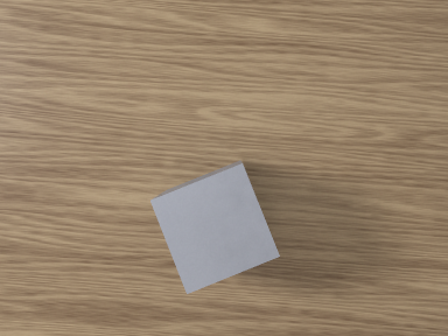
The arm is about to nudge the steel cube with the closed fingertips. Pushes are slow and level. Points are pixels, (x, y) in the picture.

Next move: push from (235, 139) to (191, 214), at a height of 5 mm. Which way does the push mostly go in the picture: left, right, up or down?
down

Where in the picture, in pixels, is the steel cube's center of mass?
(216, 219)

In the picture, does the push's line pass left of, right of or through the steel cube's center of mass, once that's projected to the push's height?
Left of it

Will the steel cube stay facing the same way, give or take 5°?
No
